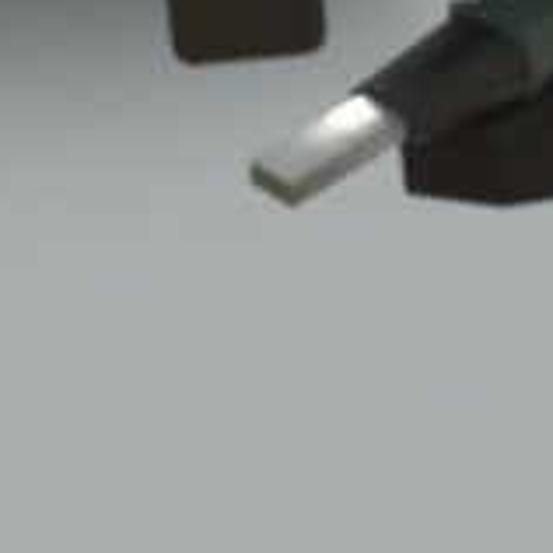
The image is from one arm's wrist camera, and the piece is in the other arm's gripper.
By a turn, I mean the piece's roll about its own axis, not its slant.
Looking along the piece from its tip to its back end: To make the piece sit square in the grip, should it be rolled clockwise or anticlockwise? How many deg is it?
Anticlockwise, 18°

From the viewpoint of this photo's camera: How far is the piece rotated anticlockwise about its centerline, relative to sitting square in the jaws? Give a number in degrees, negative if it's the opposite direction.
-18

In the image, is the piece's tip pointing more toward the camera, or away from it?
Toward

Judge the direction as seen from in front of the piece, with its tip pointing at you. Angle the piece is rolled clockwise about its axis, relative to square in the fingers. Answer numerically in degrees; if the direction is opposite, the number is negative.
18
